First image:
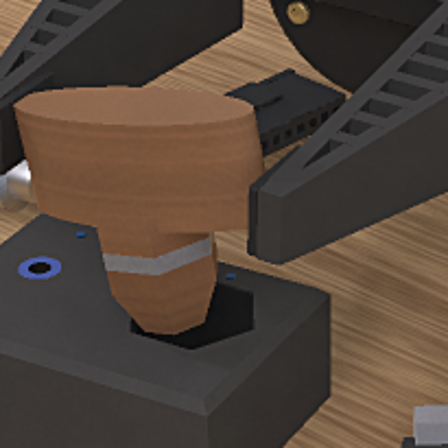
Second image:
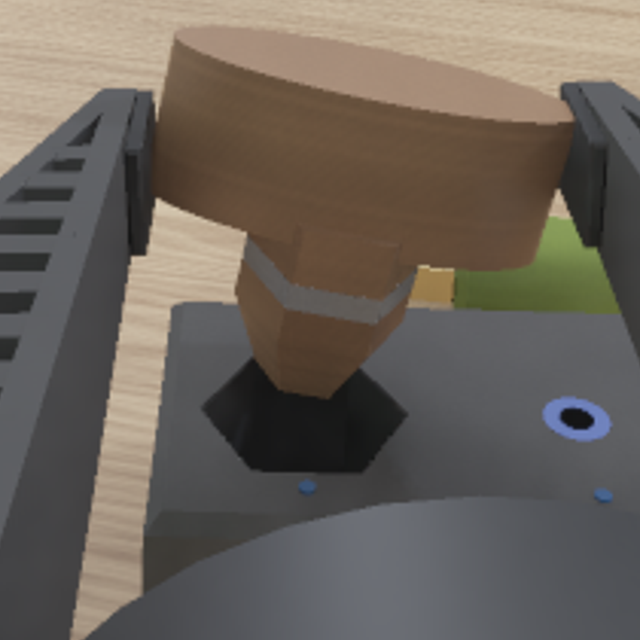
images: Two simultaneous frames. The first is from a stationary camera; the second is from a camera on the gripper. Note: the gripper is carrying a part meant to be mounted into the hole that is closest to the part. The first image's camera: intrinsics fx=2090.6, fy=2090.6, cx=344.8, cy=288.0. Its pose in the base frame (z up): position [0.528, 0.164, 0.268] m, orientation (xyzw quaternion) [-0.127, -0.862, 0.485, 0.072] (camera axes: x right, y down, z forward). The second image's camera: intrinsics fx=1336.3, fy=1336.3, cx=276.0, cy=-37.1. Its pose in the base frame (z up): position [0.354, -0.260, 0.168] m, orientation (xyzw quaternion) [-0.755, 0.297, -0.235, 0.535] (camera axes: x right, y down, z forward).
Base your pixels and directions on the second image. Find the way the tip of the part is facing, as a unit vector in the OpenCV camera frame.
[-0.21, 0.93, 0.32]
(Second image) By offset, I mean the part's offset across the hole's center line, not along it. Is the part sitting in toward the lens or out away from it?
out
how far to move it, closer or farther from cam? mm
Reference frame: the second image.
closer, 6.3 mm
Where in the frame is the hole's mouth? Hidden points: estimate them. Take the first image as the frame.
[192, 311]
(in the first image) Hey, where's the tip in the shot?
[175, 319]
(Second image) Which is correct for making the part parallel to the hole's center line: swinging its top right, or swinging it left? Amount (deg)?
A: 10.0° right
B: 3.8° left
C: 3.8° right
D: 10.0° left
D
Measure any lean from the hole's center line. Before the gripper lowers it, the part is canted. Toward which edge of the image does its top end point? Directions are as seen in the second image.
Right
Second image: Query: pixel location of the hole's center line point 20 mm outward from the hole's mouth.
[311, 272]
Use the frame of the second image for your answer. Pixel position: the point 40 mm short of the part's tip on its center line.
[374, 93]
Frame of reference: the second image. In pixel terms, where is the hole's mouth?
[304, 411]
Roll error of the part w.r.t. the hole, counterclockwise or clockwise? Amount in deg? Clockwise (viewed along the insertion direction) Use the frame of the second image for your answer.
0.0°
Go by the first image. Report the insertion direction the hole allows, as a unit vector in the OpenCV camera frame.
[0.00, 0.85, 0.52]
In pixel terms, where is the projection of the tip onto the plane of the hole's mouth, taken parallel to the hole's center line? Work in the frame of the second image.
[302, 380]
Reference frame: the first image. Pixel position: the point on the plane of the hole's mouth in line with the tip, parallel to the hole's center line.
[175, 328]
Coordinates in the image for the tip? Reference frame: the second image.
[302, 367]
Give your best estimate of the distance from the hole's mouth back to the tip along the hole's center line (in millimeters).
1.9 mm
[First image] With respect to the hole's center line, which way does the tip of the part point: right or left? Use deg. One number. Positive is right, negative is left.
+8.2
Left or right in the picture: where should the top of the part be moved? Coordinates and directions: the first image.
Right
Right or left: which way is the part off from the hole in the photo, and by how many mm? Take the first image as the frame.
Left, 3.3 mm
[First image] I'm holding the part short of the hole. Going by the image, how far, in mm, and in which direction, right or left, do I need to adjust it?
3.3 mm, right
